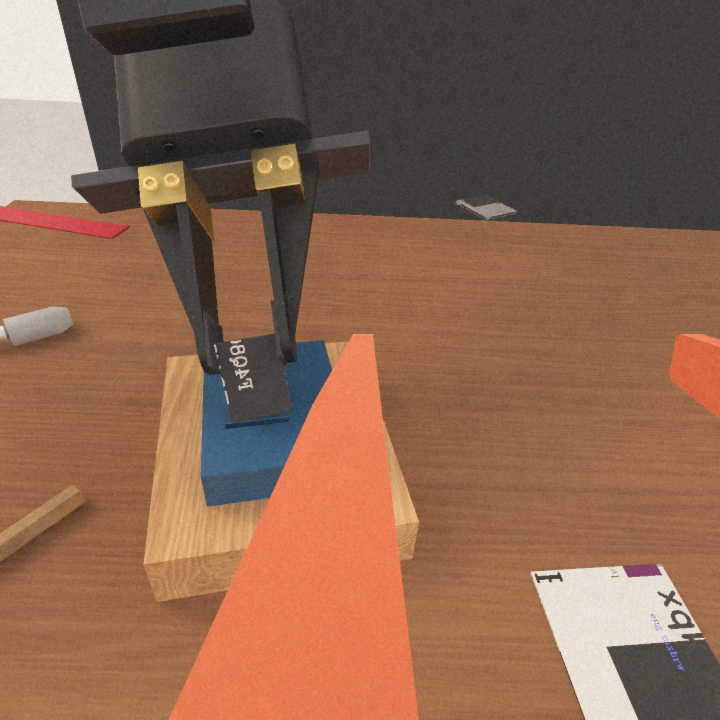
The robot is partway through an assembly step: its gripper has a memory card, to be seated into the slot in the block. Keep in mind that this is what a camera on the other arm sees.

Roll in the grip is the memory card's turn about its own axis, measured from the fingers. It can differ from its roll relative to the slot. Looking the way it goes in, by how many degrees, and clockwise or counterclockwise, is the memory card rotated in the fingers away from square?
It's rotated 4° counterclockwise away from square.

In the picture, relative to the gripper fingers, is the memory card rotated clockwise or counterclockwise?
It's rotated counterclockwise.

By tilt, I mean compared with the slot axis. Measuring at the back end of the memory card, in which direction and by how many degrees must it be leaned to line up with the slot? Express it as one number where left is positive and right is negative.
-6°

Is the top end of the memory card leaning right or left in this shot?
Left.

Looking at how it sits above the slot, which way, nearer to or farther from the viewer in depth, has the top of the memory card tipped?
Away from the viewer

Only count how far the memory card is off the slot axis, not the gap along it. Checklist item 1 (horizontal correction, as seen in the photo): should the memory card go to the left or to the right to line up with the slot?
Left

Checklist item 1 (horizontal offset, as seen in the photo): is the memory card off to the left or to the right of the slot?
Right

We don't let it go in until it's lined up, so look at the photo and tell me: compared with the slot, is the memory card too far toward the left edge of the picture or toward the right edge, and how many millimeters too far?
Toward the right edge, 2.1 mm

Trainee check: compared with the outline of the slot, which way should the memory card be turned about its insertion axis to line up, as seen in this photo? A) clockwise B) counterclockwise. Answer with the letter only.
B

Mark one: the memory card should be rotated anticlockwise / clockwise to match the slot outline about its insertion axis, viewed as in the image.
anticlockwise
